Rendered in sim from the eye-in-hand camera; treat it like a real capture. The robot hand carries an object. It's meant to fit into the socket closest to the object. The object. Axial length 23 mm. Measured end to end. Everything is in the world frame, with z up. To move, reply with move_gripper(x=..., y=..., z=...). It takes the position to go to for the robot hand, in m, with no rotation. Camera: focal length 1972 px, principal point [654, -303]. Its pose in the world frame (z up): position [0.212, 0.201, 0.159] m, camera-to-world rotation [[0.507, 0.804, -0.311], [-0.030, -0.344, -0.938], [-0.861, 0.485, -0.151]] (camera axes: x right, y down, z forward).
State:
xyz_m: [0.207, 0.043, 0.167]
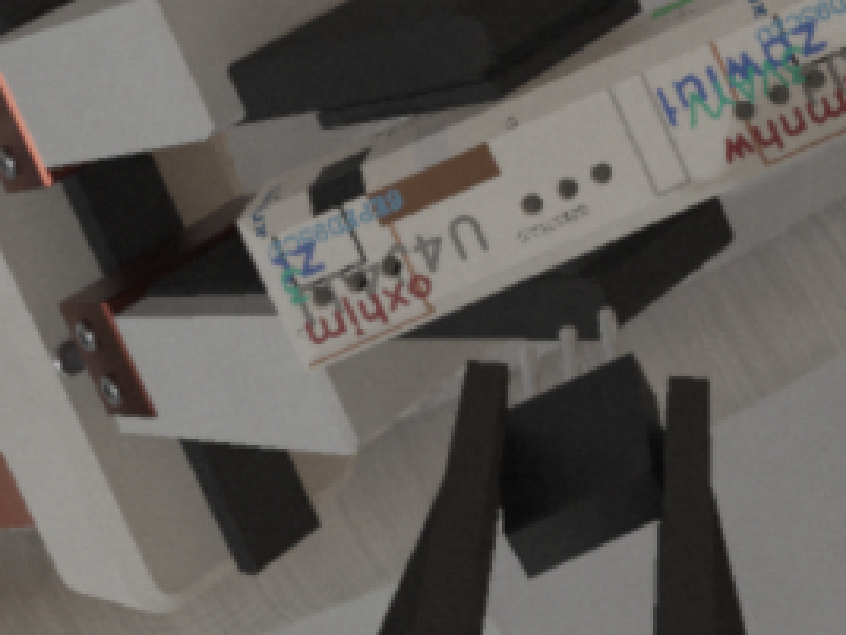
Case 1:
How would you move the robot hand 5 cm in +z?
move_gripper(x=0.207, y=0.043, z=0.217)

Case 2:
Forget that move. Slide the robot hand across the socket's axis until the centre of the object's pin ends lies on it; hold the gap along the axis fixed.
move_gripper(x=0.202, y=0.045, z=0.165)
